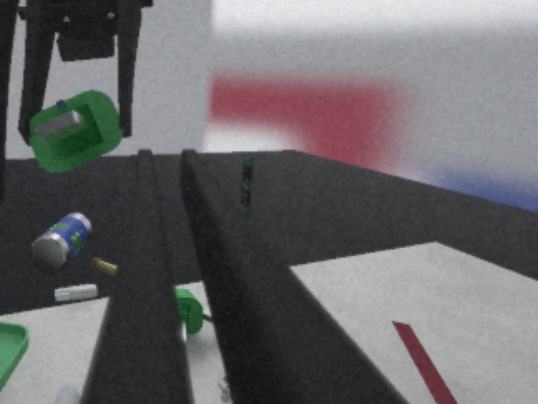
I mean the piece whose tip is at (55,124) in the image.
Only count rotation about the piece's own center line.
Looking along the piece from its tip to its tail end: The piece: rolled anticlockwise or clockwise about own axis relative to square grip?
anticlockwise
